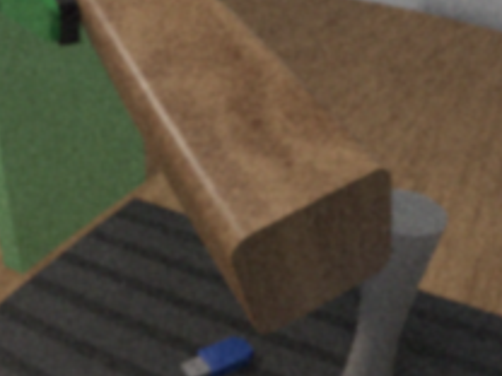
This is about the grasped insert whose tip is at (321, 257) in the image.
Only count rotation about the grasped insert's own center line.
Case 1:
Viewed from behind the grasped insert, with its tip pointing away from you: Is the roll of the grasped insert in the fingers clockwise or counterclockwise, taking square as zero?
clockwise
